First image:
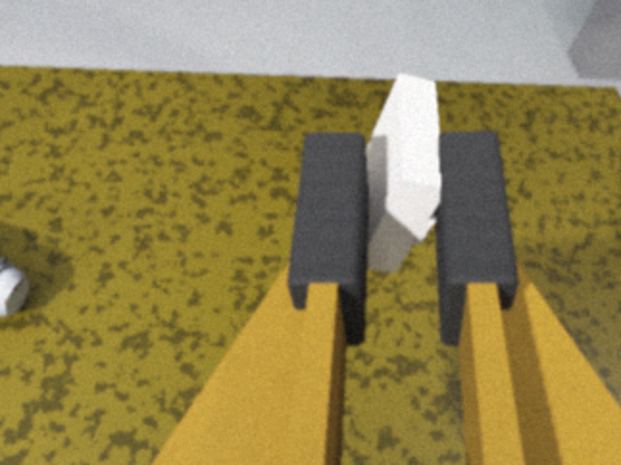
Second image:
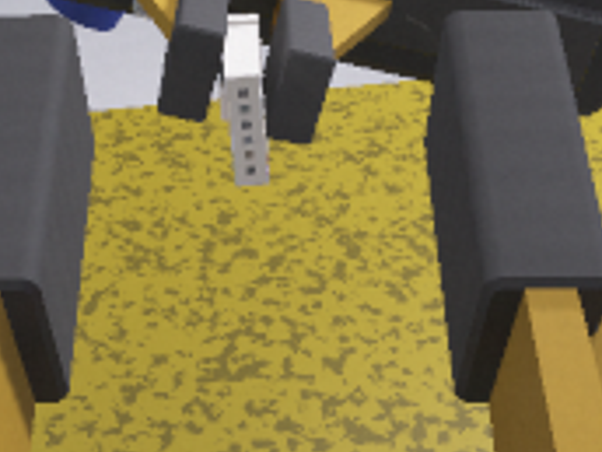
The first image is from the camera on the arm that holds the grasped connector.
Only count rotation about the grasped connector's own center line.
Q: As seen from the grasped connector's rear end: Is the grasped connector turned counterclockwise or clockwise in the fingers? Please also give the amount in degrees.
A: 19° clockwise
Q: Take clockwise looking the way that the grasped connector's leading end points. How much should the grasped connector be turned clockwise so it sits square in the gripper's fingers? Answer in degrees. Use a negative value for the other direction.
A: -19
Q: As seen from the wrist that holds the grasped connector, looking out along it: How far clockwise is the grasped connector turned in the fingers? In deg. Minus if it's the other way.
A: +19
